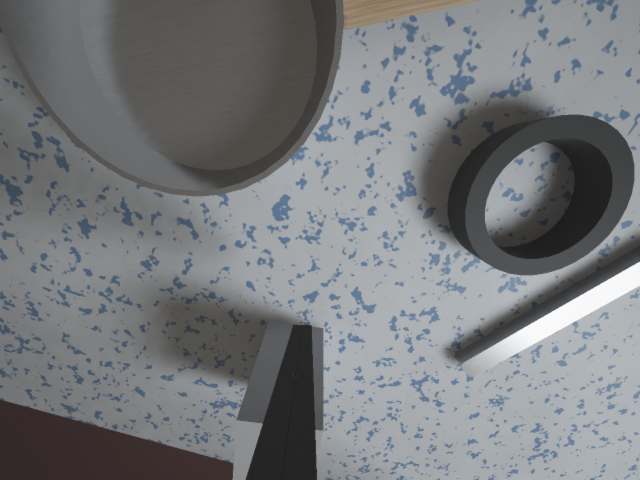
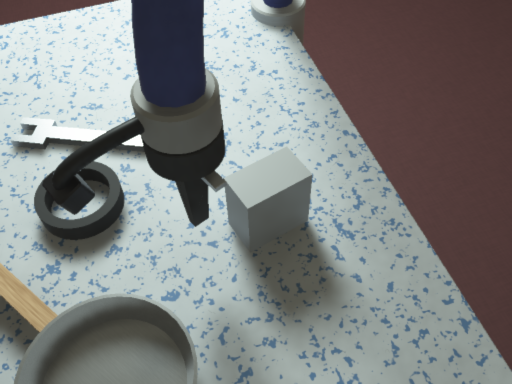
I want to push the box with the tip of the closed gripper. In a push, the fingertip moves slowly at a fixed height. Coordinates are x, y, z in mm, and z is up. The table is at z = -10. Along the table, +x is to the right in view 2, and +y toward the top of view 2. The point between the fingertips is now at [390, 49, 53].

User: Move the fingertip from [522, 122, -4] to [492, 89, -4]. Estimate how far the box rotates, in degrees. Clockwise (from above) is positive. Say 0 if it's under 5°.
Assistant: 11
